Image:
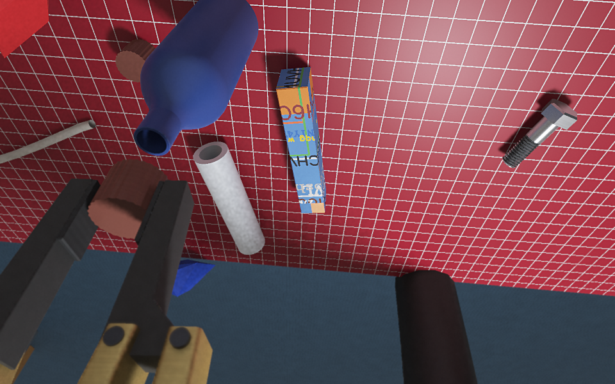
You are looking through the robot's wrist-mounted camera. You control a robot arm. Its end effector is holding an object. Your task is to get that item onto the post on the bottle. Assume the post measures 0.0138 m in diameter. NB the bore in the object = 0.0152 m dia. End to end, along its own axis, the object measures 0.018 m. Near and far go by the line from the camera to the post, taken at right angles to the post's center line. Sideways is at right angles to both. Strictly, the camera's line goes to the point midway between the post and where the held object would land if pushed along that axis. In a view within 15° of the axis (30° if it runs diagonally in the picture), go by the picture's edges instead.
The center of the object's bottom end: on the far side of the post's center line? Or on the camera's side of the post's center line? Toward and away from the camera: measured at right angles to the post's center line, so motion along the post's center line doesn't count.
Far side
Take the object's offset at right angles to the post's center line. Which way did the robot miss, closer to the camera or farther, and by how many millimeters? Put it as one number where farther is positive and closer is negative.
+4.2 mm
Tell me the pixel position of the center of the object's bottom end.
[140, 181]
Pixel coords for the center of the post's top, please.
[151, 142]
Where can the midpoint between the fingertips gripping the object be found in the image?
[134, 191]
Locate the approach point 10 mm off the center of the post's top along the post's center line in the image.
[141, 158]
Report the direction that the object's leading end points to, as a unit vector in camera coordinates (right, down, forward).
[0.01, -0.72, 0.69]
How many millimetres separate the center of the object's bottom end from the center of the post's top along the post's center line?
15.7 mm
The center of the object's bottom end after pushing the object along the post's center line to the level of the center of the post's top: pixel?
[157, 153]
